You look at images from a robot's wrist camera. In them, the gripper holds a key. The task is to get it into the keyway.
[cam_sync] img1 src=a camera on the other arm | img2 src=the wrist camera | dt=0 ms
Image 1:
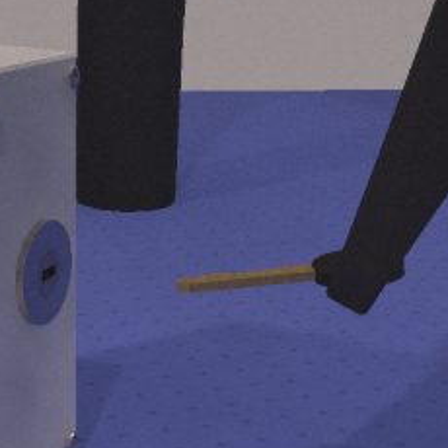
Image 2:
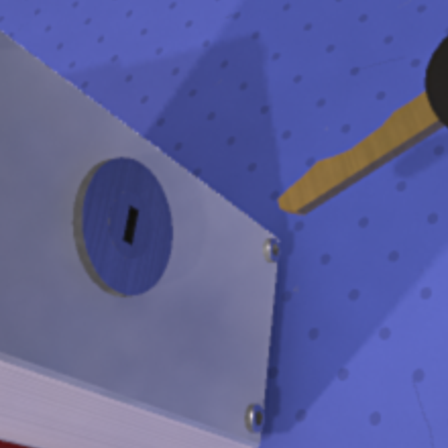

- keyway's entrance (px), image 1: (48, 273)
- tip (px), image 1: (176, 285)
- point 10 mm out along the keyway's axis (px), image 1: (84, 279)
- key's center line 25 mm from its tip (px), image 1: (282, 275)
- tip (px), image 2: (282, 206)
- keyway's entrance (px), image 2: (130, 225)
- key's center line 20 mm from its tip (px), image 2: (375, 146)
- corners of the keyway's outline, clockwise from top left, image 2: (129, 204), (138, 210), (131, 245), (122, 240)
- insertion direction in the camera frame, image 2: [-0.92, 0.20, 0.33]
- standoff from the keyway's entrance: 35.4 mm
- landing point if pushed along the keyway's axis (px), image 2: (117, 234)
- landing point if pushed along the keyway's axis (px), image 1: (42, 264)
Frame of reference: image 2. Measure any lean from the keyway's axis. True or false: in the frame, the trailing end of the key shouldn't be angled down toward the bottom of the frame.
False
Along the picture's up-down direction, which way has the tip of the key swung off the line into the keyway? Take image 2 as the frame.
Downward
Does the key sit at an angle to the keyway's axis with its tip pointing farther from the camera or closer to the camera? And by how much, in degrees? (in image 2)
1.3° closer
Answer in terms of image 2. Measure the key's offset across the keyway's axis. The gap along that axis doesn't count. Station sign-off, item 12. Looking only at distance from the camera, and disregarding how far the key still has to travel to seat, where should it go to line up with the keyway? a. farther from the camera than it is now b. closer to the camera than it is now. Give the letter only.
a
